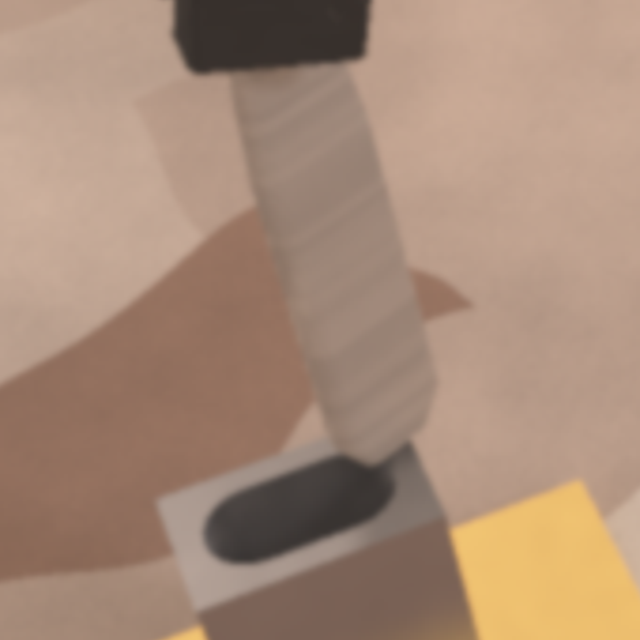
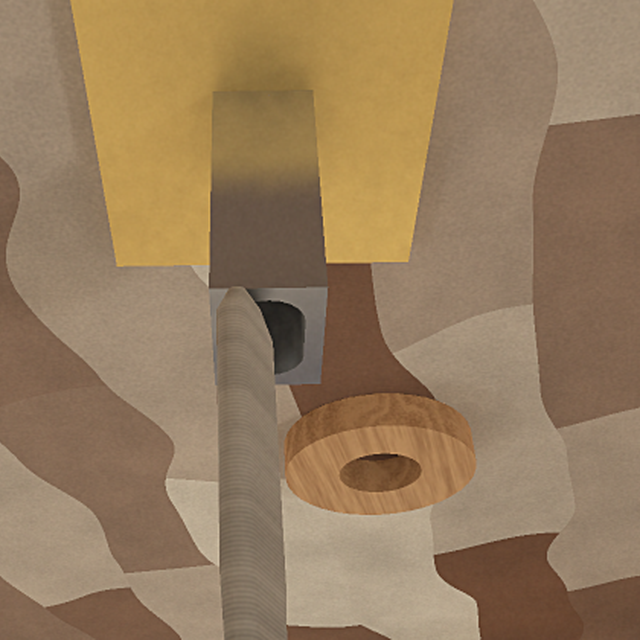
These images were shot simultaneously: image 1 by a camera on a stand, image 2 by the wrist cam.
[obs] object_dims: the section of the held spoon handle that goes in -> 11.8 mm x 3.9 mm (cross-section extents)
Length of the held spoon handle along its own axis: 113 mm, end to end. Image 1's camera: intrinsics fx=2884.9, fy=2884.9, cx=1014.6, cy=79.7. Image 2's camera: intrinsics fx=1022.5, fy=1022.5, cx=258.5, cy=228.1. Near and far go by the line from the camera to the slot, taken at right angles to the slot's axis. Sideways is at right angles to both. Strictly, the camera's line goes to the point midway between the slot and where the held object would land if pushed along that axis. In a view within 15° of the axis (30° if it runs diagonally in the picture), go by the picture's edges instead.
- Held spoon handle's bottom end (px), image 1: (392, 439)
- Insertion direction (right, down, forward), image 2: [-0.02, -0.76, 0.65]
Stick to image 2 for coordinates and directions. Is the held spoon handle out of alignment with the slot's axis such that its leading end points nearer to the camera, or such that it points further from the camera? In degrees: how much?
Nearer, 0.4 deg
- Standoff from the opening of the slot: 1 mm
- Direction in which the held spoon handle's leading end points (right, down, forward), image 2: [-0.04, -0.76, 0.64]
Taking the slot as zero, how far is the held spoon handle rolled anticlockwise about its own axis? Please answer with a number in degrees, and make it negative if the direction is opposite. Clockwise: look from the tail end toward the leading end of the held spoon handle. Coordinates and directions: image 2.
+22.5
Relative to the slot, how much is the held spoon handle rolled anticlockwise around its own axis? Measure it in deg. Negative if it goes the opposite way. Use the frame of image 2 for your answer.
+22.5
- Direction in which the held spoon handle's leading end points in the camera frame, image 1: [0.06, 0.76, 0.65]
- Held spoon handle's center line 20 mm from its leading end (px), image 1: (348, 284)
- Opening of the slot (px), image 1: (300, 507)
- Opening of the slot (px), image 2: (268, 339)
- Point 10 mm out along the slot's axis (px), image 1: (275, 430)
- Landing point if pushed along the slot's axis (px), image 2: (244, 296)
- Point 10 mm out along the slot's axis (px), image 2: (269, 404)
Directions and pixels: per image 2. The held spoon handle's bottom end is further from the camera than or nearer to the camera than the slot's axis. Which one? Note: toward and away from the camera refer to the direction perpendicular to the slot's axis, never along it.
Nearer
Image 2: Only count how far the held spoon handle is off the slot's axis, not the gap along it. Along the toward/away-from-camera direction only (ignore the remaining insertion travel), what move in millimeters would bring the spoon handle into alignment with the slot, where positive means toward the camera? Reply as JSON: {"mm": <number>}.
{"mm": -10}
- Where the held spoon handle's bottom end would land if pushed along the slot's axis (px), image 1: (394, 446)
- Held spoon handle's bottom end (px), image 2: (244, 301)
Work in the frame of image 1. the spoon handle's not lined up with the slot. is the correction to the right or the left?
to the left
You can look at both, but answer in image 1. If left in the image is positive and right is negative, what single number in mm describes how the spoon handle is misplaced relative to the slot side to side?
-10 mm
